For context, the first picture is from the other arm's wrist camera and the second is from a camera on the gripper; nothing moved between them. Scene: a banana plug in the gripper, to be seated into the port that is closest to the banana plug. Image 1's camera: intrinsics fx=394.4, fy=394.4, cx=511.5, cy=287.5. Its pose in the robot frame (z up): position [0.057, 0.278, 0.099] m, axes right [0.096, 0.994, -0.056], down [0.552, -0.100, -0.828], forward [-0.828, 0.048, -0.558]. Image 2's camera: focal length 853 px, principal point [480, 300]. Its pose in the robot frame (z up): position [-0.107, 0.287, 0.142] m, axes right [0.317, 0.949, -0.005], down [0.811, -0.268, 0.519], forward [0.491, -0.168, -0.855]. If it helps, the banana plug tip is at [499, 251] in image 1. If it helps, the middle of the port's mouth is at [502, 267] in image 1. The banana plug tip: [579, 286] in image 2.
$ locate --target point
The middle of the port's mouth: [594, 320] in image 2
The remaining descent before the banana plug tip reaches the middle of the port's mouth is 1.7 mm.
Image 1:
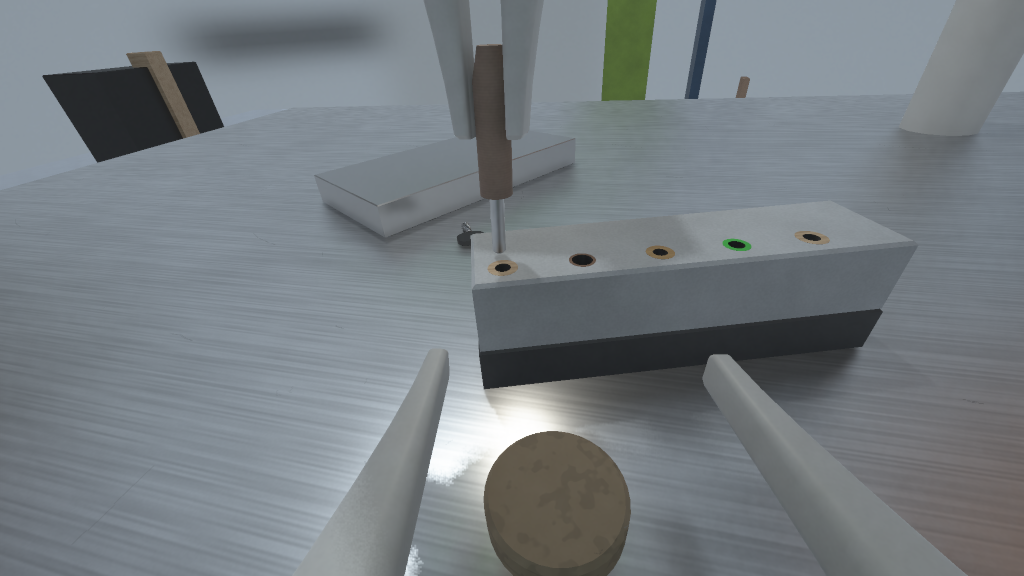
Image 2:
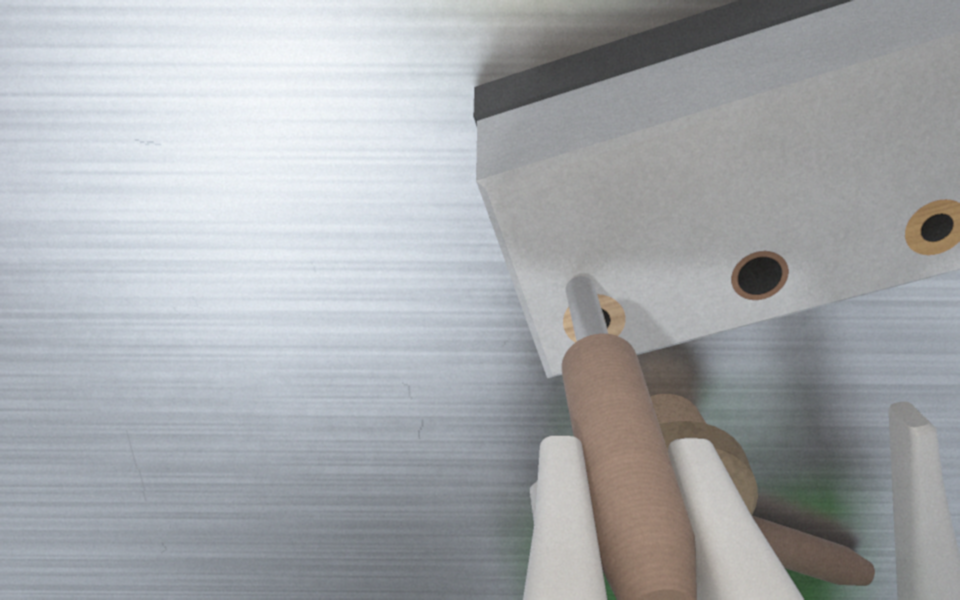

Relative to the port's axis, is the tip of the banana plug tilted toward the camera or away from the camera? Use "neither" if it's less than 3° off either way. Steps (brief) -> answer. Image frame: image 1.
If it were straight, the banana plug would be seen about 62° from end-on
It's seen about 61° from end-on
Its rear end leans 62 - 61 = 1° toward the camera, so its tip points away from the camera
=> neither
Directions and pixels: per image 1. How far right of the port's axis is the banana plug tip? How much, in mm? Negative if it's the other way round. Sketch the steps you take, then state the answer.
Tip at [499, 251], port at [502, 267]
Gap along the axis ≈ 1.7 mm
Pushed straight in, it lands at [499, 256]
Its miss has a component of 2.1 px left
Scale that way ≈ 3.4 px/mm
Offset = 2.1 / 3.4 = 0.6 mm
=> -0.6
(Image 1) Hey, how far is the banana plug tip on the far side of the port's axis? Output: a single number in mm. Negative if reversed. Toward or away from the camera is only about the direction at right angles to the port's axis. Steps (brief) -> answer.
Image 1: tip at [499, 251], port at [502, 267]
Image 2: tip at [579, 286], port at [594, 320]
Let g be the gap along the axis, d the offset away from image 1's camera, and s the offset to the right in image 1
s ≈ -0.6 mm
In image 1 it looks 5.0 mm out along the axis: 0.86 g + 0.51 d = 5.0
In image 2 it looks -4.9 mm out along the axis: 0.55 g - 0.83 d - 0.05 s = -4.9
Solving: g = 1.6 mm, d = 7.0 mm
=> +7.0
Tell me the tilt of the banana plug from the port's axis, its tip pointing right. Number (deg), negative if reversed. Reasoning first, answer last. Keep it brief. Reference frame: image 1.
Tip at [499, 251]
50 mm back along its center line: [490, 58]
If it were straight, that would be at [483, 58]
The difference has a component of 6.9 px right
At about 4.38 px/mm, that's 6.9 / 4.38 = 1.6 mm
Its rear end leans asin(1.6 / 50) = 2° that way, so its tip points left
=> -2
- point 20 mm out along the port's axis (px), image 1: [497, 201]
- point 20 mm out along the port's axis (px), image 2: [612, 410]
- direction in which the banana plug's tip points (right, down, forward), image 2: [-0.03, -0.52, 0.85]
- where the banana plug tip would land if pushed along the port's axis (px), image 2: [578, 280]
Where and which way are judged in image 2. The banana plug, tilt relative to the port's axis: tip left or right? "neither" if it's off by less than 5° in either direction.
neither
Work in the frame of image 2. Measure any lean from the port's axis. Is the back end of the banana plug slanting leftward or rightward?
It slants rightward.
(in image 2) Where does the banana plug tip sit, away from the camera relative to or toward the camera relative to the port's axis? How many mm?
toward, 6.9 mm
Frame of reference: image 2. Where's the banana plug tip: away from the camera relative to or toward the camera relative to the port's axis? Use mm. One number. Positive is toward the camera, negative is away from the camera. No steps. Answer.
+6.9
